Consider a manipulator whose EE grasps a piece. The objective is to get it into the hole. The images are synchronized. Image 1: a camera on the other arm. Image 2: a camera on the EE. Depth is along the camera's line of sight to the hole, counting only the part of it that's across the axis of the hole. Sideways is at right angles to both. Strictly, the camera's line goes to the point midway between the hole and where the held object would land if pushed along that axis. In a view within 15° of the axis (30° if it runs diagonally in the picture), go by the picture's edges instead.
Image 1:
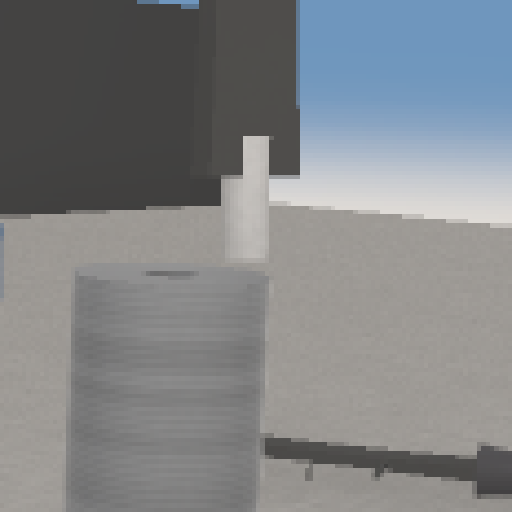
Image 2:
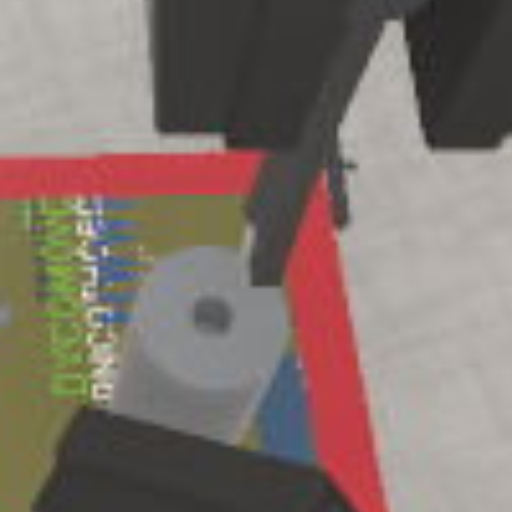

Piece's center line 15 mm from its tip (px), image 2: (277, 202)
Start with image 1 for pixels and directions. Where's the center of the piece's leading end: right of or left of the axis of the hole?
Right
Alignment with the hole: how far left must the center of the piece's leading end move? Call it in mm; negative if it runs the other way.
5
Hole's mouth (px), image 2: (212, 316)
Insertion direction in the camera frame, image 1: [-0.04, 1.00, 0.07]
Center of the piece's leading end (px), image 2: (251, 273)
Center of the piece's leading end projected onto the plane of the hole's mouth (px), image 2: (248, 280)
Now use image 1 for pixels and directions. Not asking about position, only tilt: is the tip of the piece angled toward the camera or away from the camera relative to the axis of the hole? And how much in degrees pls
1° toward
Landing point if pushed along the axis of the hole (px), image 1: (242, 278)
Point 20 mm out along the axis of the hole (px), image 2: (248, 219)
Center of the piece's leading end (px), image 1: (243, 258)
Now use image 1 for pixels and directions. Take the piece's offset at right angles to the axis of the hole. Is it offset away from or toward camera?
Toward
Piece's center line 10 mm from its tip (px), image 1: (246, 121)
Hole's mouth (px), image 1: (171, 273)
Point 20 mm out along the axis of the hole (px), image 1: (183, 1)
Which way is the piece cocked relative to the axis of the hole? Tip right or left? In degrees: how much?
1° right
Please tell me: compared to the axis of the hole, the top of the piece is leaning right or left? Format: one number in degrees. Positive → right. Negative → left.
-1
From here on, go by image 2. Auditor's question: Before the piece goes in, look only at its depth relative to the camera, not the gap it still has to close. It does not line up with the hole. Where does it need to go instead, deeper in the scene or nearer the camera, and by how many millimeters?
Nearer the camera, 5 mm
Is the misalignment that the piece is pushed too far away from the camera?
Yes
